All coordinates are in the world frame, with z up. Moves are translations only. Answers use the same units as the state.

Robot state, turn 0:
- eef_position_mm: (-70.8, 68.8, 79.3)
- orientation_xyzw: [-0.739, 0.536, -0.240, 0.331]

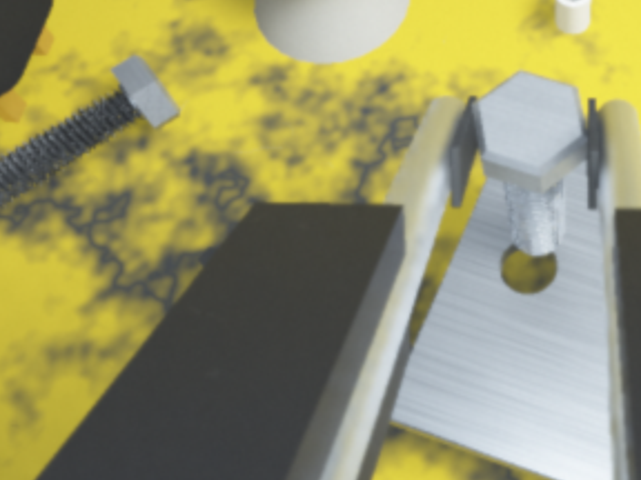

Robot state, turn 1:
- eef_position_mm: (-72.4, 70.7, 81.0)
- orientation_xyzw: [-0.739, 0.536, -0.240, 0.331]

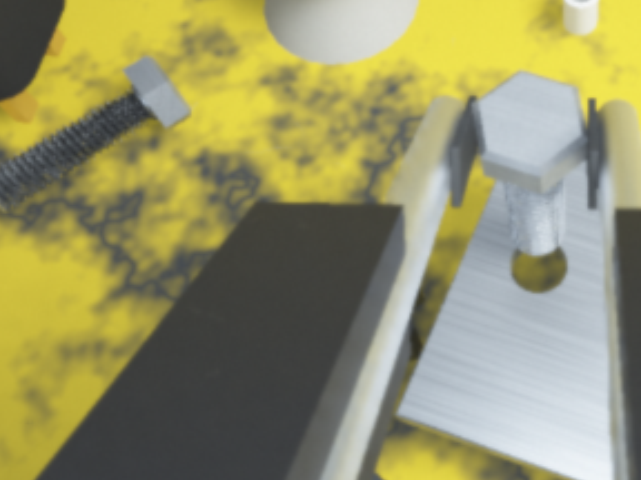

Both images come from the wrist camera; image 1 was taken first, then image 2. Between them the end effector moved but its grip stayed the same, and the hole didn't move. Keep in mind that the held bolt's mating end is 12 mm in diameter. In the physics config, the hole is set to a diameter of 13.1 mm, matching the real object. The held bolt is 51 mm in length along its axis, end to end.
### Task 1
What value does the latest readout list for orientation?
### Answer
[-0.739, 0.536, -0.240, 0.331]
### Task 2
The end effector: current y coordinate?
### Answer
70.7 mm
